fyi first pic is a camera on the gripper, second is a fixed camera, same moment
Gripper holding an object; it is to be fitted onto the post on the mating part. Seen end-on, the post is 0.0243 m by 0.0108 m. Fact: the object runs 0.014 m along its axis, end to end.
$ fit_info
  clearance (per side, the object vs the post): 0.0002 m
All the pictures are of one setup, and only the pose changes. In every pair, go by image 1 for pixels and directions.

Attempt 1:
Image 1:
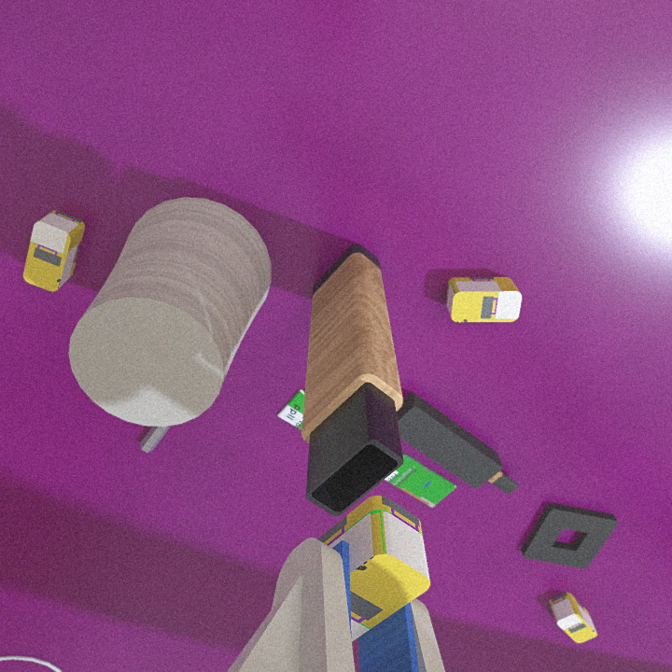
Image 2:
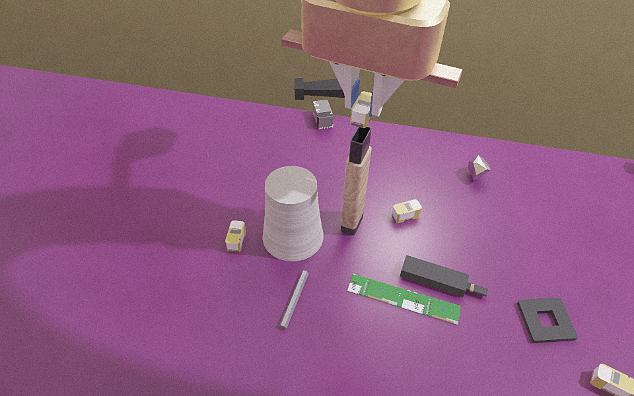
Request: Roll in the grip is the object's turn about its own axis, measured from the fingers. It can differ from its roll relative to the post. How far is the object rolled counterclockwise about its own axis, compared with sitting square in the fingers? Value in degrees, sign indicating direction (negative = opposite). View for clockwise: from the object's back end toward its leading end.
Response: 0.0
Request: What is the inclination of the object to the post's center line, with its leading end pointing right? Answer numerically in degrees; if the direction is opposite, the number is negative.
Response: 0.0
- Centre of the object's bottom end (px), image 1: (356, 542)

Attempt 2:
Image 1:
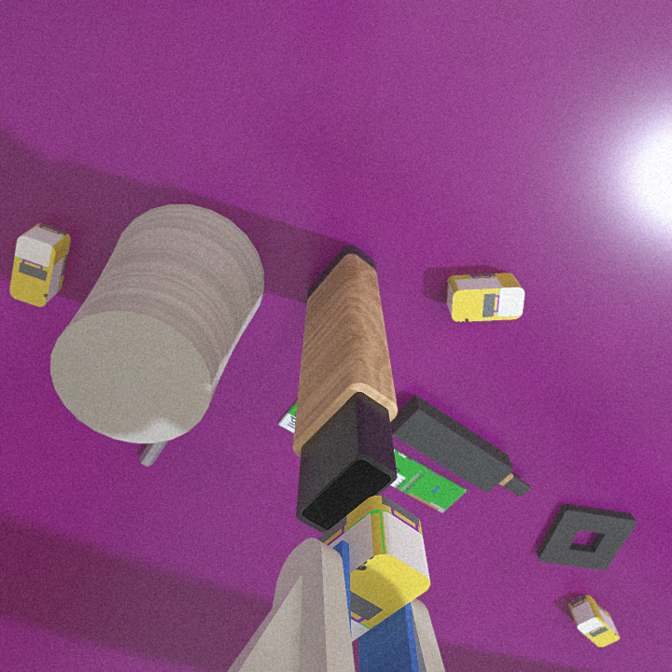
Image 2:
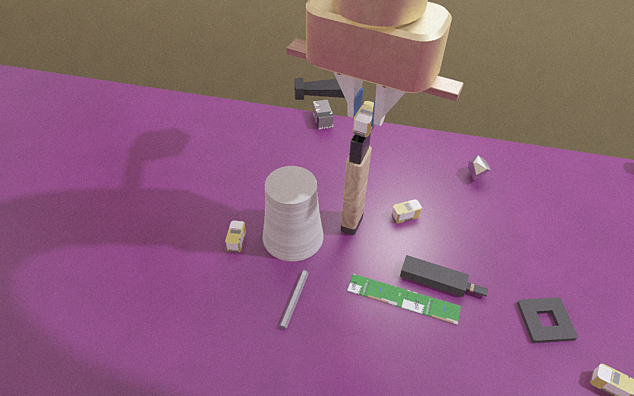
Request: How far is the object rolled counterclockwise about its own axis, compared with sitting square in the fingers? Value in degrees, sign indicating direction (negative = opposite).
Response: 0.0
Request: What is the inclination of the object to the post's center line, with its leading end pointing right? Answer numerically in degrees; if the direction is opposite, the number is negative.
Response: 0.0
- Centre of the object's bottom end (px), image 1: (356, 542)

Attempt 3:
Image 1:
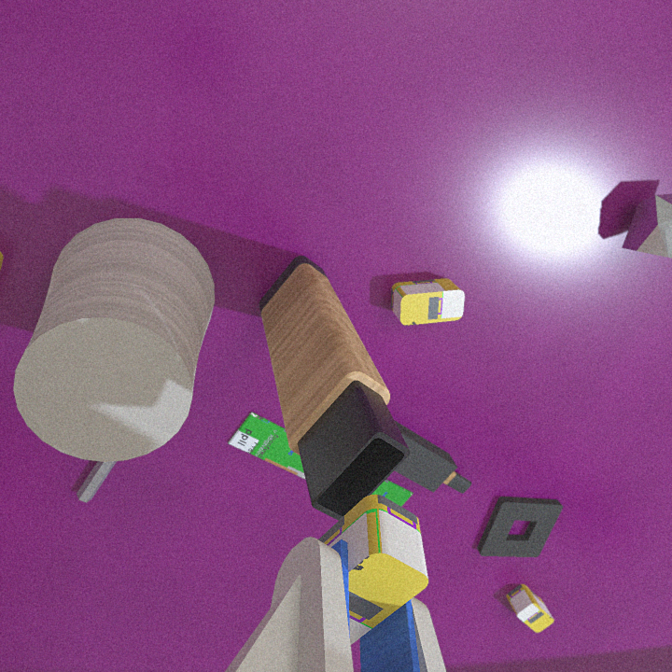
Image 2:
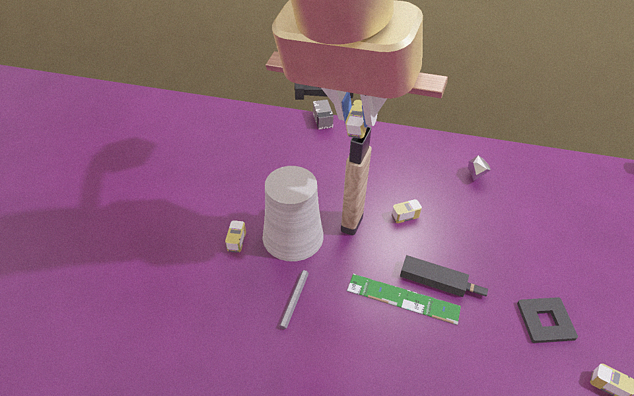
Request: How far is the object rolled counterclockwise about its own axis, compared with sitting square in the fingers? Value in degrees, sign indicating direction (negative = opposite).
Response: 3.2
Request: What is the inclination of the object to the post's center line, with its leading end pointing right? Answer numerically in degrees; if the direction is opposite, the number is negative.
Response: 12.0
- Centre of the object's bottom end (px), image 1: (355, 541)

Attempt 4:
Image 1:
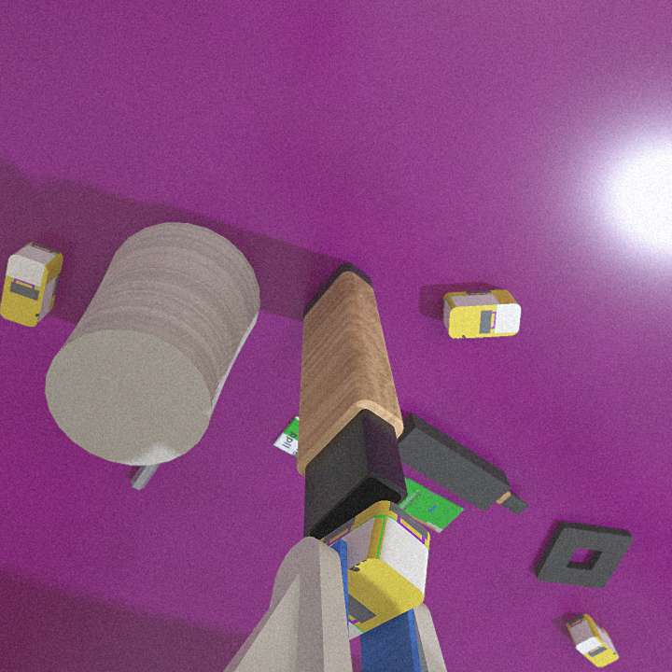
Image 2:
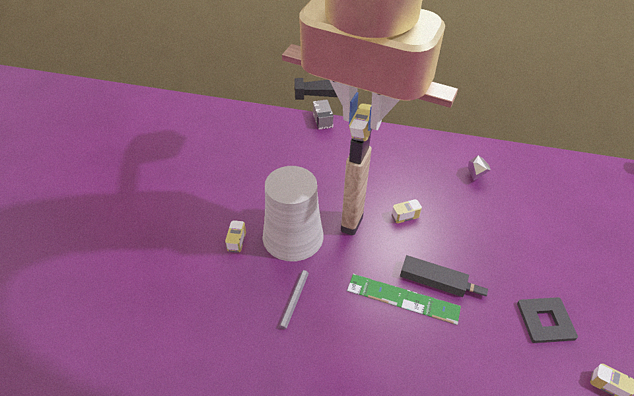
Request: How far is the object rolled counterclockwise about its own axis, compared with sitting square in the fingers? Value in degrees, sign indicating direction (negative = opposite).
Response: 0.9
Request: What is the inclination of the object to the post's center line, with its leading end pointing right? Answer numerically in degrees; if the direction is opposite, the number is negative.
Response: 14.2
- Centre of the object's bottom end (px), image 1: (365, 544)

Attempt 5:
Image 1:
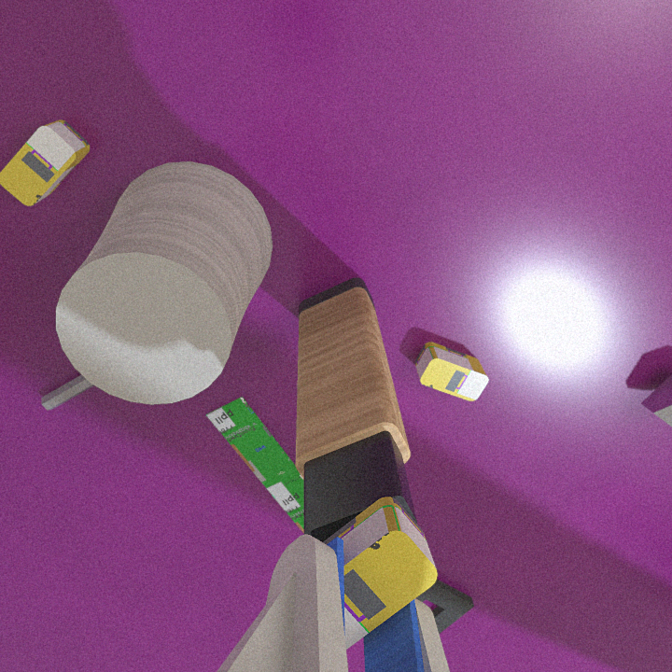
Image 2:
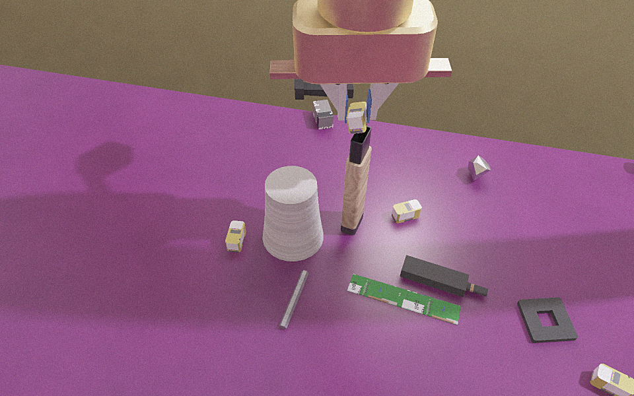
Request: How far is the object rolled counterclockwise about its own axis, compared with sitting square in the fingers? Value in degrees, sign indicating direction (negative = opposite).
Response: -11.8
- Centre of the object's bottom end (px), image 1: (358, 553)

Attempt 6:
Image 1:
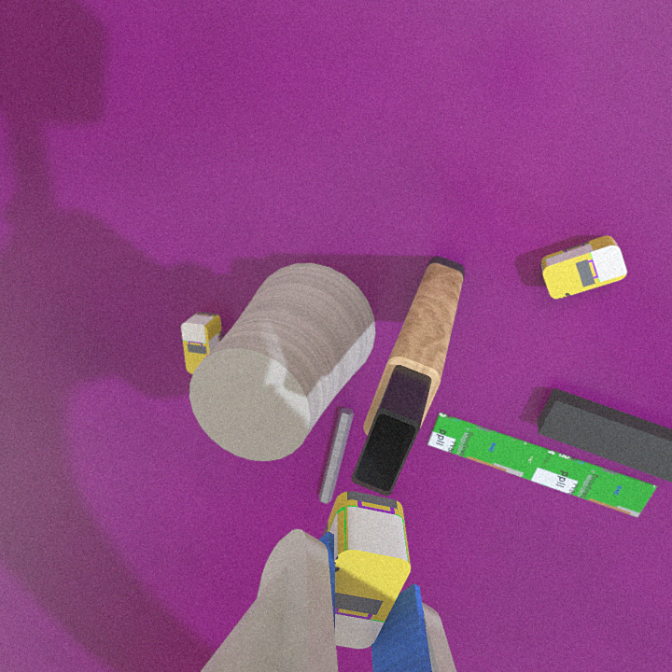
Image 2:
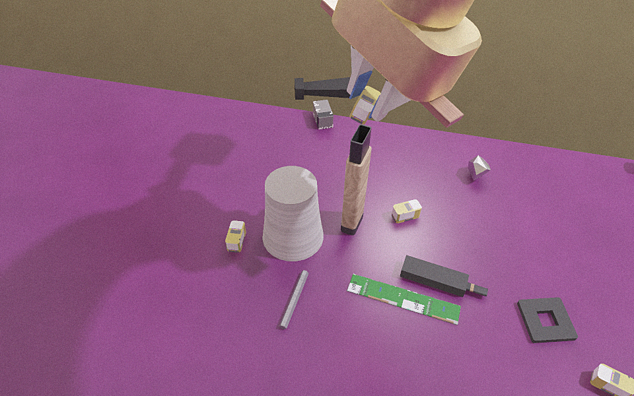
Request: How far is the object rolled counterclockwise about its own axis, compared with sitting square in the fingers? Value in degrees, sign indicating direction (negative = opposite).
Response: 25.7
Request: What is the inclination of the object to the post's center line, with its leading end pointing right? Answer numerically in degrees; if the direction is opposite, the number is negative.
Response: -16.0
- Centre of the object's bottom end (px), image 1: (354, 540)
